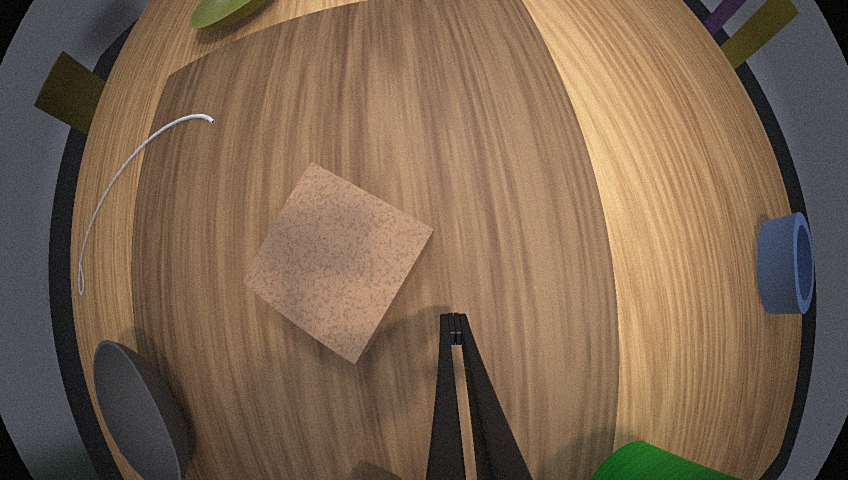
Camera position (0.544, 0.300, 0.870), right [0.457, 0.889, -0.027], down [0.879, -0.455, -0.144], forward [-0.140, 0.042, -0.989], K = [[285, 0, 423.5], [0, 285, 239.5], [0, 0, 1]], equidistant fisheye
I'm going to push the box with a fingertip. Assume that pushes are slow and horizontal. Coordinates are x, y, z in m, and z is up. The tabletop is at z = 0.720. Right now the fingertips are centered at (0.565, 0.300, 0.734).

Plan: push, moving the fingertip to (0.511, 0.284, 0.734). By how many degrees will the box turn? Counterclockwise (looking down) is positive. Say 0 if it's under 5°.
27

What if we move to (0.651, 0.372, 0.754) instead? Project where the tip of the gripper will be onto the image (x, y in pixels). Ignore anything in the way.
(645, 389)

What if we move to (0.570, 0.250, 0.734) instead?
(365, 371)
